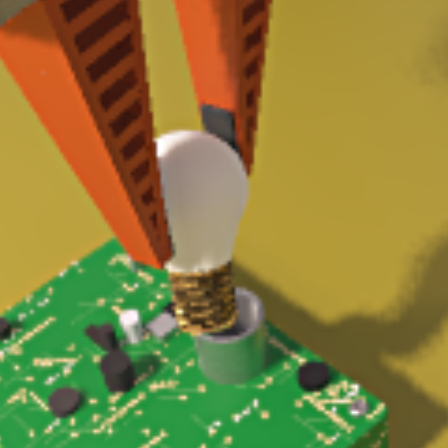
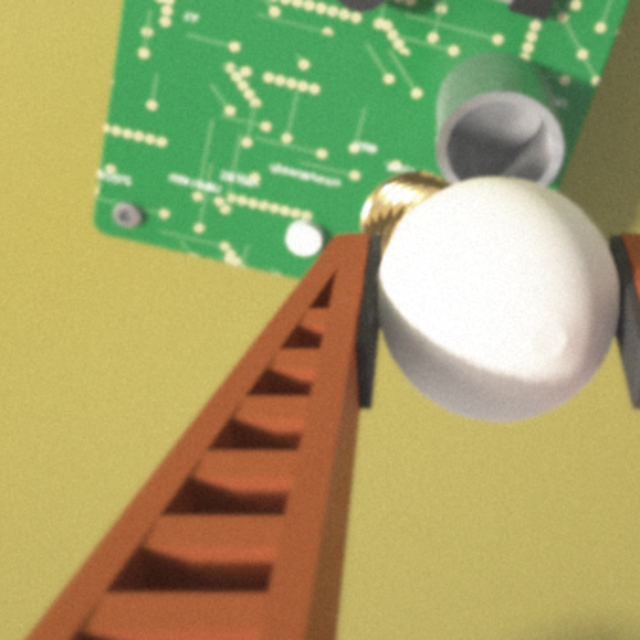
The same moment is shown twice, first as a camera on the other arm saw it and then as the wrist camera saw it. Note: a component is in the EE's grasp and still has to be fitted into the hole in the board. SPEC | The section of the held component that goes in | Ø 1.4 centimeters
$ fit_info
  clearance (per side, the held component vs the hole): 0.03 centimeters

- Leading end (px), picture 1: (207, 322)
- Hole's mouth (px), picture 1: (226, 314)
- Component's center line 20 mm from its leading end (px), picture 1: (194, 233)
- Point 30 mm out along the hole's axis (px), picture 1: (208, 216)
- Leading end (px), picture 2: (410, 220)
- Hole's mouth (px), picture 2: (499, 150)
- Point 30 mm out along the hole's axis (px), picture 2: (512, 272)
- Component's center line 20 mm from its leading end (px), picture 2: (465, 268)
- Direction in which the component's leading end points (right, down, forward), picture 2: [-0.33, -0.20, 0.92]
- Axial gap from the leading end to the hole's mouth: 11 mm
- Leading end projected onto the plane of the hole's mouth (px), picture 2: (413, 179)
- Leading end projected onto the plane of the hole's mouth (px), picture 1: (215, 356)

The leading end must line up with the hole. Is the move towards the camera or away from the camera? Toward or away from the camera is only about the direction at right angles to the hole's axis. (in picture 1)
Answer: Away

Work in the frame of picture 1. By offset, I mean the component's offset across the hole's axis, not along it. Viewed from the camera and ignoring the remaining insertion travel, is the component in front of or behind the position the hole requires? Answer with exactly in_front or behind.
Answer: in_front

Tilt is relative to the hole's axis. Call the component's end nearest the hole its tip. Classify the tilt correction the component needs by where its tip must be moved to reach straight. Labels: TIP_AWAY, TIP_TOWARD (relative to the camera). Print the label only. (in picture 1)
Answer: TIP_AWAY

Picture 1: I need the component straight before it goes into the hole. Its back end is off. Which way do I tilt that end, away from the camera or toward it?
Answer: Toward the camera.
